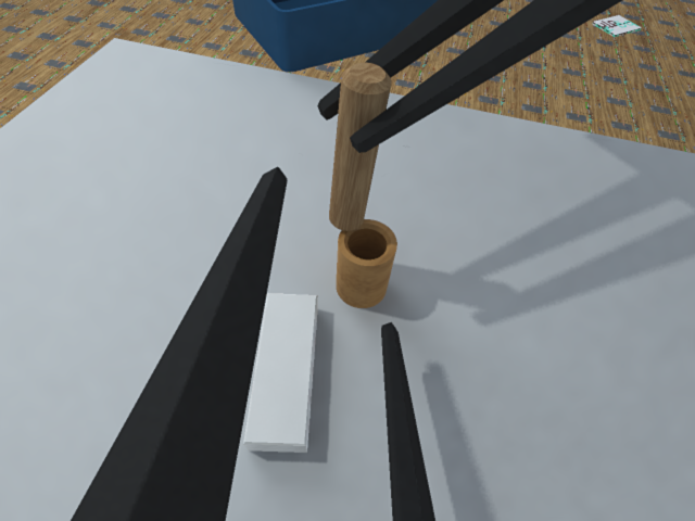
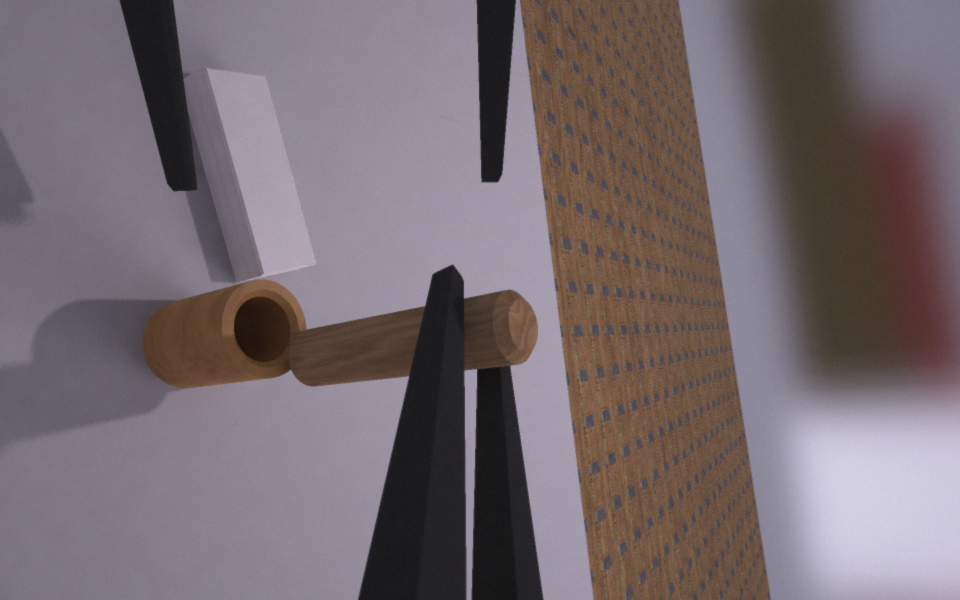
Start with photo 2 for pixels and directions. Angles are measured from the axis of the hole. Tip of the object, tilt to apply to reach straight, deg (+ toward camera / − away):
3°

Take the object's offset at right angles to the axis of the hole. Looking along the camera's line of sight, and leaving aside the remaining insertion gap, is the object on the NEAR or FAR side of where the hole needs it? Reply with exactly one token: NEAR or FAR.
FAR

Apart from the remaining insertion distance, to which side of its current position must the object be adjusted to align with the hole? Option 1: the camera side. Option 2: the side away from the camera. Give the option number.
1

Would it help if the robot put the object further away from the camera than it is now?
No

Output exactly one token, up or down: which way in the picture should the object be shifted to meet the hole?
up
